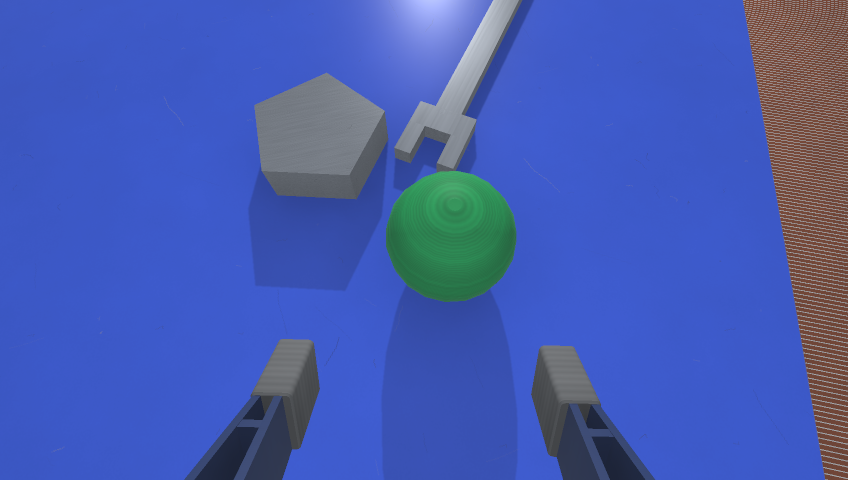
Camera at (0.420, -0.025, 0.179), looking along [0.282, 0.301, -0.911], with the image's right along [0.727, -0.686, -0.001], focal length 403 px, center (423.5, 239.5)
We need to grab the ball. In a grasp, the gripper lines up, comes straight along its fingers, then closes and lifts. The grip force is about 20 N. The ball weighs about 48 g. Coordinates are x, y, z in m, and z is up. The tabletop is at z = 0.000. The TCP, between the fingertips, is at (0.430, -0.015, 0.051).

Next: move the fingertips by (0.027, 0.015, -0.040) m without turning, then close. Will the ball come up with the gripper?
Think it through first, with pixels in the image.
Open fingertips: (369, 306) and (525, 310)
Their height above the table: 0.011 m
Way in: clear.
The fingers overlap it by 0.007 m from their tips.
They only catch its edge, so the first finger pushes it aside.
Answer: No

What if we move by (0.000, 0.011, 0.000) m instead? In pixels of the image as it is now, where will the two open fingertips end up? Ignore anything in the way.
(295, 338) and (506, 343)

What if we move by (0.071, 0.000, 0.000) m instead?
(478, 222) and (666, 225)

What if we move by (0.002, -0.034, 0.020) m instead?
(390, 459) and (672, 467)

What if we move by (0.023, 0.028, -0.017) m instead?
(330, 272) and (504, 276)

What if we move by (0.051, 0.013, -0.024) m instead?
(413, 260) and (577, 263)

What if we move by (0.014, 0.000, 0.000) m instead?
(354, 332) and (564, 337)

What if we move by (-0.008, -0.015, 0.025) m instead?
(303, 425) and (588, 433)
